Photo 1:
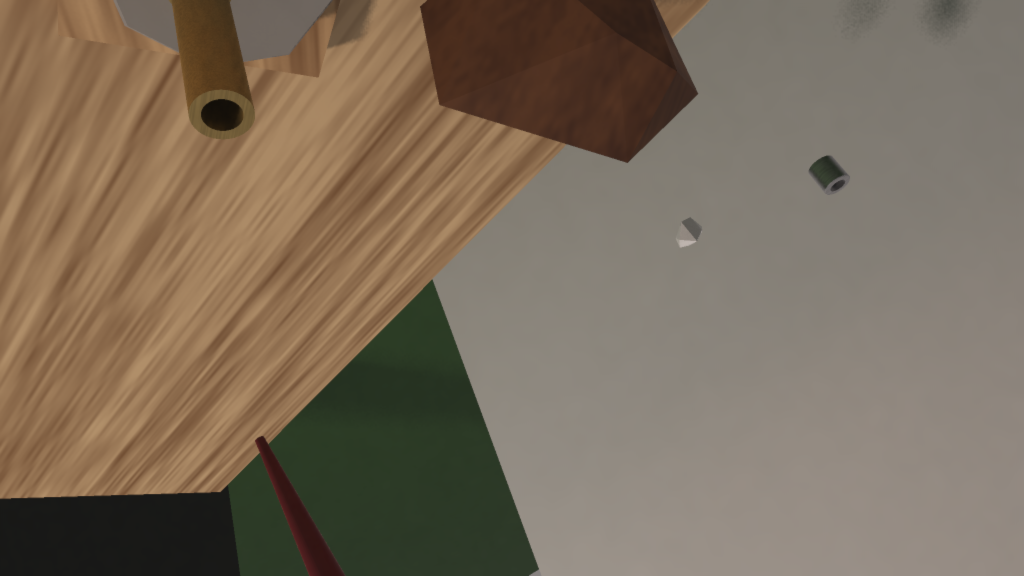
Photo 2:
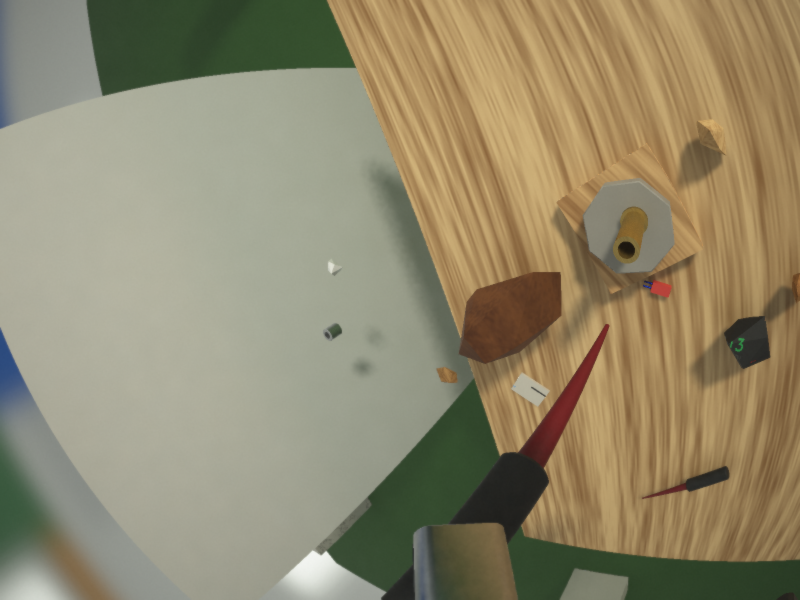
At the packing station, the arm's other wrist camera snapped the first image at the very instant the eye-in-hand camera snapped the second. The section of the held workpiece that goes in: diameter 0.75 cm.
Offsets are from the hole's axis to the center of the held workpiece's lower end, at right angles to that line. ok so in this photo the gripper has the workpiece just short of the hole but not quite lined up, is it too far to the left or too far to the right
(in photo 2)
too far to the right
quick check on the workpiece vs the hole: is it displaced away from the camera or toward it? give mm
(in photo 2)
toward the camera, 3.2 mm
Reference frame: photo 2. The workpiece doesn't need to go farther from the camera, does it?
Yes, it does.
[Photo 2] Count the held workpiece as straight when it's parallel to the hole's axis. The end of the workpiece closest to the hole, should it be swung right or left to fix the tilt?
It should be swung left.
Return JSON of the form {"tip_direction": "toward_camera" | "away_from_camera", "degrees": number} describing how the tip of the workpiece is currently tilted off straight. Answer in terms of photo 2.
{"tip_direction": "toward_camera", "degrees": 13.0}
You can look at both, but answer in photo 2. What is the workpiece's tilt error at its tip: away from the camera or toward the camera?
The tip is off by 13.0° toward the camera.
